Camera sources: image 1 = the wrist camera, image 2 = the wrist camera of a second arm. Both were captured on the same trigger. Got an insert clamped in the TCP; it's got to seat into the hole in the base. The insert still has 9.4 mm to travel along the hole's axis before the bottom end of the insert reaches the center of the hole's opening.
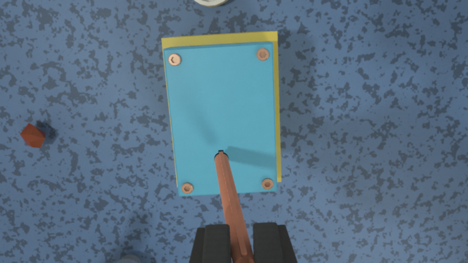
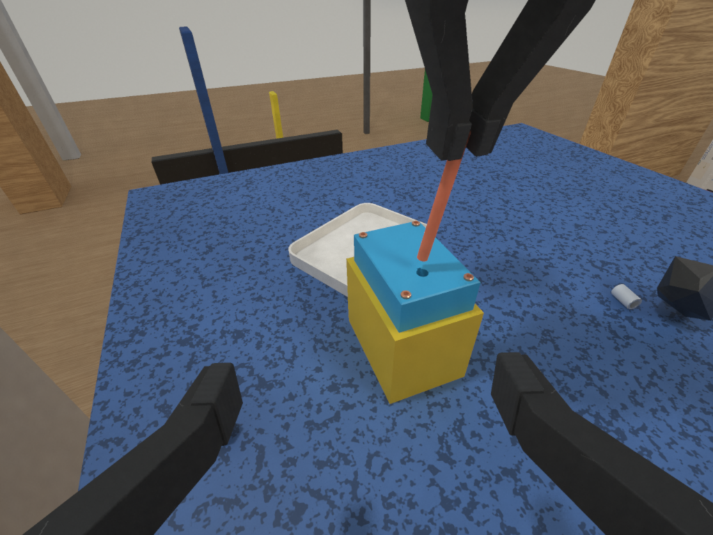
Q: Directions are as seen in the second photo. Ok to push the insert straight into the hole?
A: Not yet. Tilt the insert's rear end 8.5 degrees to the left, pivoting on its tip. Move the insert 1 mm to the right and 3 mm toward the viewer. Then slide it straight in.
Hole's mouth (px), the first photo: x=221, y=159
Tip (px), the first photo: x=221, y=159
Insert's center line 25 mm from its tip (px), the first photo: x=226, y=182
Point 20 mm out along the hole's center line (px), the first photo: x=220, y=172
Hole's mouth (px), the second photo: x=422, y=272
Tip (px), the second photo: x=422, y=258
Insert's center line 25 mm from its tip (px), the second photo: x=432, y=225
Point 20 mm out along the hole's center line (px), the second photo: x=425, y=247
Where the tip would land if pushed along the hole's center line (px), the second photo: x=420, y=269
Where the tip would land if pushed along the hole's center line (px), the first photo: x=221, y=153
